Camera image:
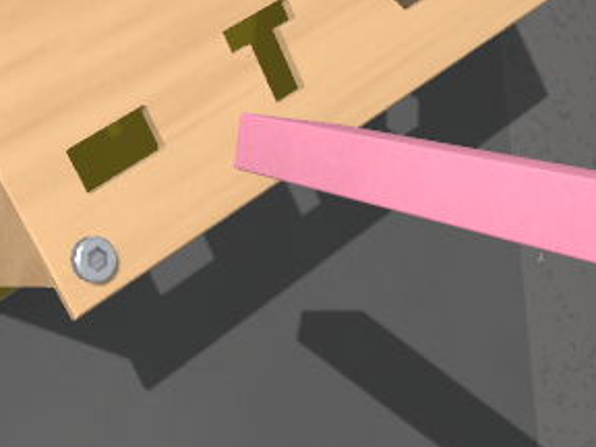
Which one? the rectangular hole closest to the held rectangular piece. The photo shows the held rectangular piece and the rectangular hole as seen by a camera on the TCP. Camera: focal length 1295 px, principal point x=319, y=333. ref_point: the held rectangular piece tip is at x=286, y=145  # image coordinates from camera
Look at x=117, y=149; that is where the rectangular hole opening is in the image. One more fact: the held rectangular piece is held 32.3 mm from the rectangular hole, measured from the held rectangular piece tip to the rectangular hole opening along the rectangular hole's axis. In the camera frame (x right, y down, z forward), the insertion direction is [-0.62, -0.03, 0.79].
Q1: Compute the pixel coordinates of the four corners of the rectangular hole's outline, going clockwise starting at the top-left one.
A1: x=65, y=150, x=144, y=103, x=166, y=147, x=88, y=195
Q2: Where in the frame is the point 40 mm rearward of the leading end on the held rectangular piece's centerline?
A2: x=527, y=198
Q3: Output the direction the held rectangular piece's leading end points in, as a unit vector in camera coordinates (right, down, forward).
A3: [-0.52, -0.23, 0.82]
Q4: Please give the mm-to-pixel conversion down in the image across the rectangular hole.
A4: 8.0
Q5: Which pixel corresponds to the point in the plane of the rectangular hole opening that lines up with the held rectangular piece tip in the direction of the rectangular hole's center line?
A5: x=136, y=166
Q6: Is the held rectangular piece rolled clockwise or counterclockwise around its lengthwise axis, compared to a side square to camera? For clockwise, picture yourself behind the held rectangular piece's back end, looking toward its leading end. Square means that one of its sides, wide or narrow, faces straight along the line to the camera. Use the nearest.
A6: counterclockwise
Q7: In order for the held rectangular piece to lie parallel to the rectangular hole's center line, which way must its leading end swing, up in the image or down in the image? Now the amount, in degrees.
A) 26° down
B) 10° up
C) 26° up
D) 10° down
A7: D
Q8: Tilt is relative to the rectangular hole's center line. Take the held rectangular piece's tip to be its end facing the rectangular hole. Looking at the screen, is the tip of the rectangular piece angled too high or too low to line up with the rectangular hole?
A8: Too high
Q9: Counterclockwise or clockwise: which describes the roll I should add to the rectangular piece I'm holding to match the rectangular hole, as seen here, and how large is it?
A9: Counterclockwise, 32°.
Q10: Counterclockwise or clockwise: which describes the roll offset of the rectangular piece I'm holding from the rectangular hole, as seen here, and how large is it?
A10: Clockwise, 32°.
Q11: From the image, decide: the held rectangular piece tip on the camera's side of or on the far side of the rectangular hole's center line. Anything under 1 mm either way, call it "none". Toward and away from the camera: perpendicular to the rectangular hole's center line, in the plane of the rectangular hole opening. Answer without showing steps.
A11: far side
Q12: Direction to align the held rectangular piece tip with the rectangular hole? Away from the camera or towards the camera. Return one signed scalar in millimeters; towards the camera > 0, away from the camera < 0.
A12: 2.4
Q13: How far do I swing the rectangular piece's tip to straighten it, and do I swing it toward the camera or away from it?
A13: 8°, toward the camera
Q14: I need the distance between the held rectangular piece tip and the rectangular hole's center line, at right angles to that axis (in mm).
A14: 3.5 mm
